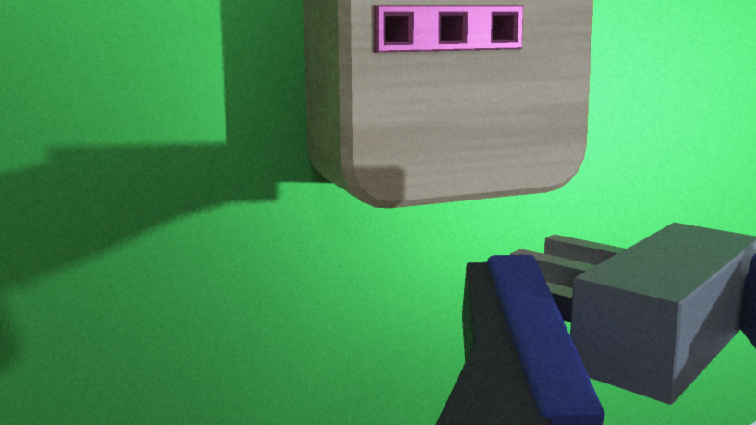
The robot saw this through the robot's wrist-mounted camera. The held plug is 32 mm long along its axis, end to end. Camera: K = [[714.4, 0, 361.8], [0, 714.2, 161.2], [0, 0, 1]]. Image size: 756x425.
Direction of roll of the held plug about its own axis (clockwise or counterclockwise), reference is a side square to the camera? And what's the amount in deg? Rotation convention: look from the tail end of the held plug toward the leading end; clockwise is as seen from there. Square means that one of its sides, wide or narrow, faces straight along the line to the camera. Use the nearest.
counterclockwise, 20°
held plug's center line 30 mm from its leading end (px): [704, 306]
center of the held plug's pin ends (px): [515, 261]
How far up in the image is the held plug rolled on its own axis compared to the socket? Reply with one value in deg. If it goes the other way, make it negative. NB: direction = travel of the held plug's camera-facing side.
1
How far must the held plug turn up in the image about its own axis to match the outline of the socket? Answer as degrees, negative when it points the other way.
-1
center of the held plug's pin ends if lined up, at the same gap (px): [548, 26]
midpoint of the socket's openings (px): [453, 27]
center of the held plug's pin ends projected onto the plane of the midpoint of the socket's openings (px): [430, 213]
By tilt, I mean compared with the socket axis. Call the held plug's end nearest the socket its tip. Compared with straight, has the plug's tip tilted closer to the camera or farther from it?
Closer to the camera.
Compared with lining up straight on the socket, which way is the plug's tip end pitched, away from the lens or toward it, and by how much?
Toward the lens, 28°
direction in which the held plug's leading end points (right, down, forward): [-0.75, -0.12, 0.66]
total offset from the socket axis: 38.9 mm
